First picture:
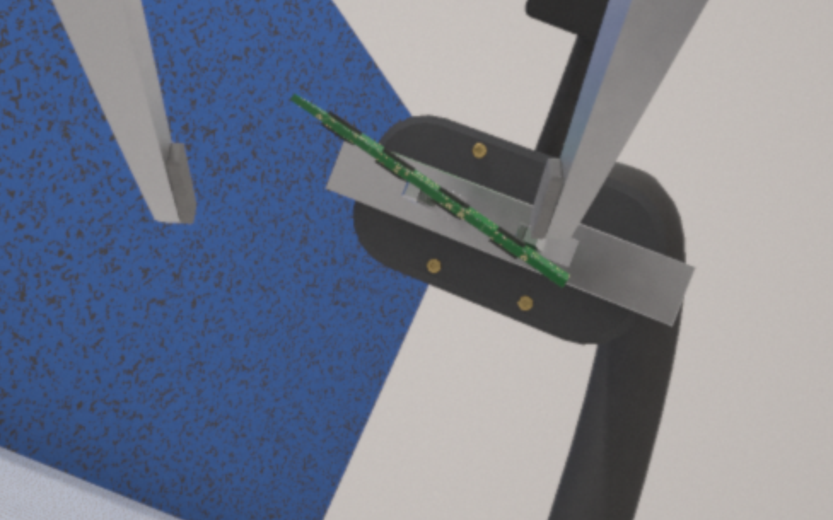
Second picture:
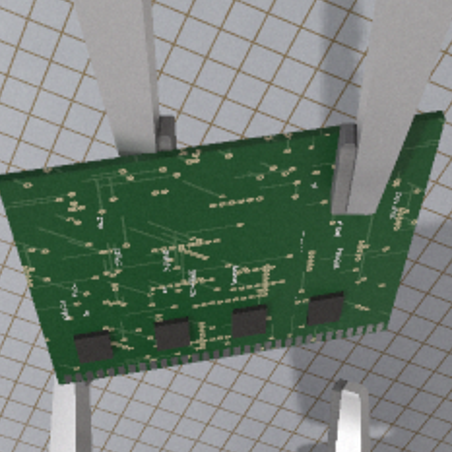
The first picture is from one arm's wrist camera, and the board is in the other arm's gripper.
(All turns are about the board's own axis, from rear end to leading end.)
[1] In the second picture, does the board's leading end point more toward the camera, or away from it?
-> away

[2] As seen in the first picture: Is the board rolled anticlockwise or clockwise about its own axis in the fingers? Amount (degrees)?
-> 13.2° clockwise
